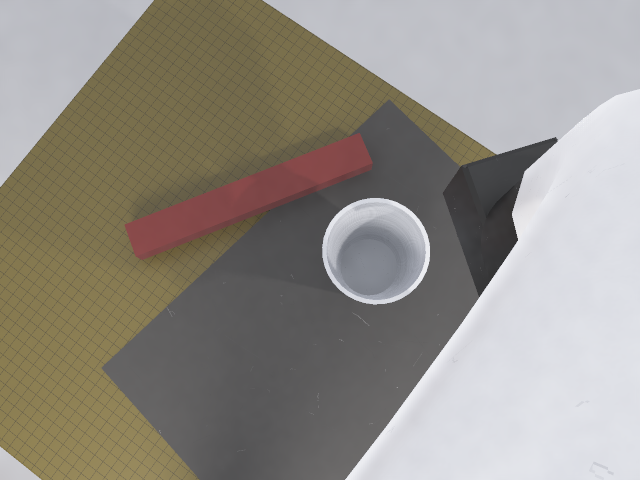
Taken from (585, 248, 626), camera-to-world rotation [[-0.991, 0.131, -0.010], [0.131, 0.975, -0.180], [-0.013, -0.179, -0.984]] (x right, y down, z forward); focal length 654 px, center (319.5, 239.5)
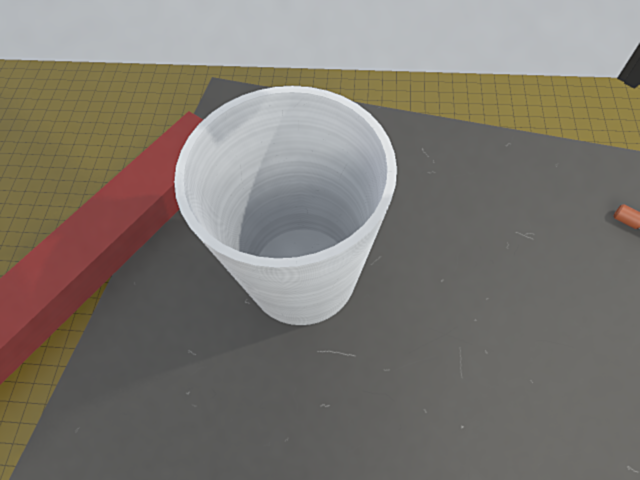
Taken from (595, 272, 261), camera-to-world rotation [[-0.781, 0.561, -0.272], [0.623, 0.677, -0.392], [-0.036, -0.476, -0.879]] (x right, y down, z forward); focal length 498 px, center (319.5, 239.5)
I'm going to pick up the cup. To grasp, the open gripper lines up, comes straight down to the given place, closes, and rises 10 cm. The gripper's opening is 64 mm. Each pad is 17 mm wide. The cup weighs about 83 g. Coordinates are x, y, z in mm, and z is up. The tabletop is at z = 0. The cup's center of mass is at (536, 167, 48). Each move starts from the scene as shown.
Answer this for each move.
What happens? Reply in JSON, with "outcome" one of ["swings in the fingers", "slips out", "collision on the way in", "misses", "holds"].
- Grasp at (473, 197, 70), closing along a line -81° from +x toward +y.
{"outcome": "misses"}
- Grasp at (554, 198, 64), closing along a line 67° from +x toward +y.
{"outcome": "holds"}
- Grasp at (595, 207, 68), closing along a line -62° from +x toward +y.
{"outcome": "misses"}
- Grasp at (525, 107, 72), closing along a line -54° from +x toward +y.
{"outcome": "collision on the way in"}
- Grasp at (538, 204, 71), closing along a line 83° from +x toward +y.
{"outcome": "holds"}
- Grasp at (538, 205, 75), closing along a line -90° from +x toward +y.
{"outcome": "holds"}
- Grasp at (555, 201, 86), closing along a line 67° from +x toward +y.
{"outcome": "holds"}
